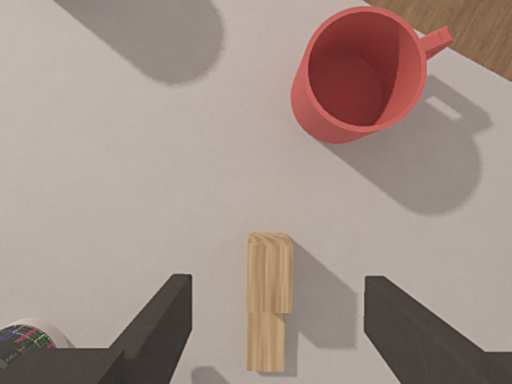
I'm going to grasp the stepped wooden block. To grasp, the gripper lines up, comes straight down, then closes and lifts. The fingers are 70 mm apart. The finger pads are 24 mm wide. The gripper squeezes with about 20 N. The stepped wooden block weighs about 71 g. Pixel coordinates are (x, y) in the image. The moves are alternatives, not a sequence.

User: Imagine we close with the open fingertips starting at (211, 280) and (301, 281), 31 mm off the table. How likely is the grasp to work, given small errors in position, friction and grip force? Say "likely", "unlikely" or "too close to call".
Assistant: likely

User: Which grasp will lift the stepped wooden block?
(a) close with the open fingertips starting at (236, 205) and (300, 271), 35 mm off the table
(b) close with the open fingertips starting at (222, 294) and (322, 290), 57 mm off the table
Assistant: (b)

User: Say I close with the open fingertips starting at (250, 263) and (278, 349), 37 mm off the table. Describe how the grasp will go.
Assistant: A finger hits the stepped wooden block on the way in.

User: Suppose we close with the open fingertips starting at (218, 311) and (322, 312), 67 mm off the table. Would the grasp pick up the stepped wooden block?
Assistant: No.

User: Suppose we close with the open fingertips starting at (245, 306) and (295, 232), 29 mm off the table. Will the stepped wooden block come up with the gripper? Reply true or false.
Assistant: true

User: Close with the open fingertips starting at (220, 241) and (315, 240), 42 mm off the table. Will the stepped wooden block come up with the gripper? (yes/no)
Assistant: yes
